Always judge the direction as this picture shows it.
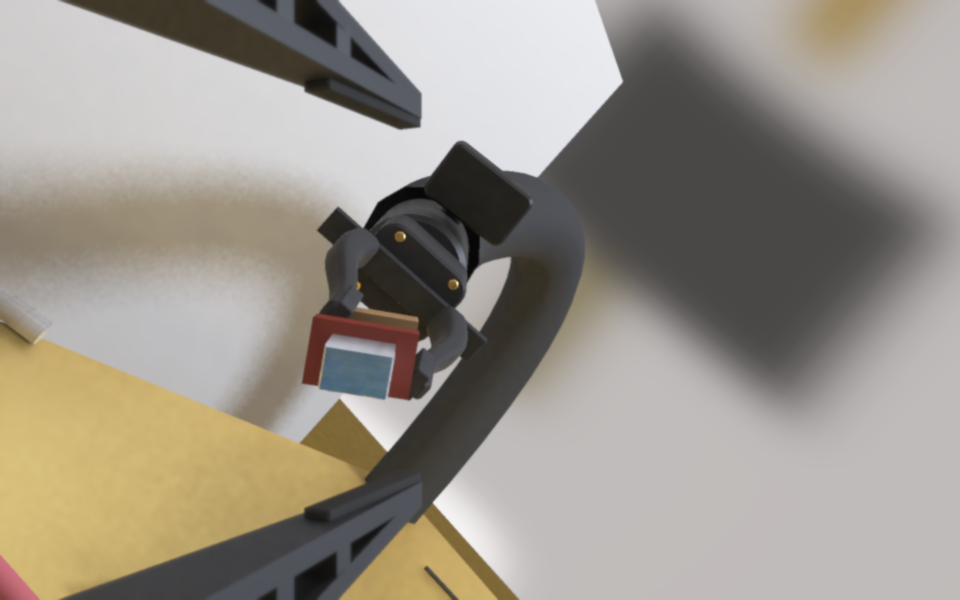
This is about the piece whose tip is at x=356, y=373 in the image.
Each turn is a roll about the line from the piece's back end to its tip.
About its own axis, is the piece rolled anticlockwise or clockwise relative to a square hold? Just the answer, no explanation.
anticlockwise

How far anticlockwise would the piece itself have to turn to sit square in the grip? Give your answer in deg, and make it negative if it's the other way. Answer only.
-31.9
